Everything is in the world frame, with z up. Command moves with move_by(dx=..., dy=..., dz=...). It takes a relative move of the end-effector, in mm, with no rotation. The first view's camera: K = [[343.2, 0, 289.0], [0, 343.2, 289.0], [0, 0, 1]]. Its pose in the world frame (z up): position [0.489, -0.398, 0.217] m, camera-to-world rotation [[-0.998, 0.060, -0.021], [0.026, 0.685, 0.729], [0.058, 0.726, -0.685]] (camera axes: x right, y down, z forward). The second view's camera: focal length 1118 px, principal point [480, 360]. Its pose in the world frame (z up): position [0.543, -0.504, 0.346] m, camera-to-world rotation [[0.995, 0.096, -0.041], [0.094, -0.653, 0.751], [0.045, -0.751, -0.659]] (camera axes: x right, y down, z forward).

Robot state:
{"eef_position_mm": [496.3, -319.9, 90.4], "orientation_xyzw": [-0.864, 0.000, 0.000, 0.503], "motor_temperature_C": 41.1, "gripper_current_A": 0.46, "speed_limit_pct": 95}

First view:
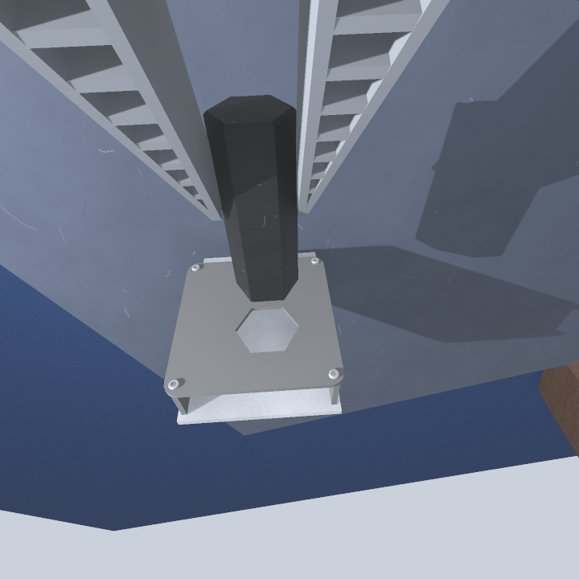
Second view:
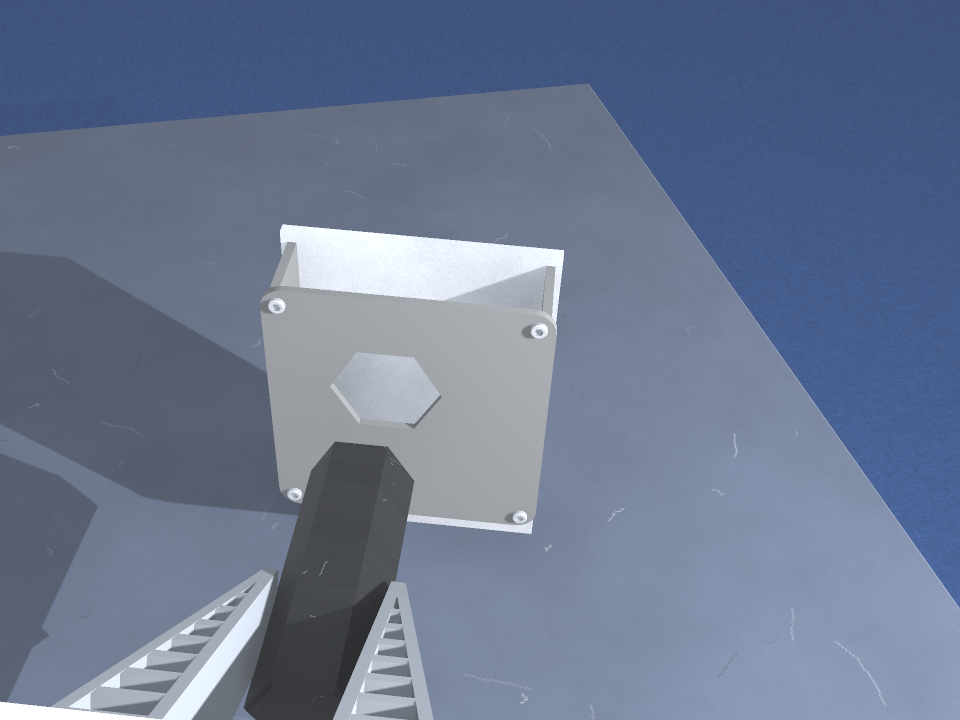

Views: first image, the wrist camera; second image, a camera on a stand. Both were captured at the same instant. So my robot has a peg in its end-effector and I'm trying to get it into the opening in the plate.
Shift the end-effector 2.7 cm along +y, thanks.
move_by(dx=0.0, dy=27.0, dz=0.0)
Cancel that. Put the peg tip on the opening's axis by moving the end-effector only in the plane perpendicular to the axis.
move_by(dx=2.4, dy=0.0, dz=6.9)
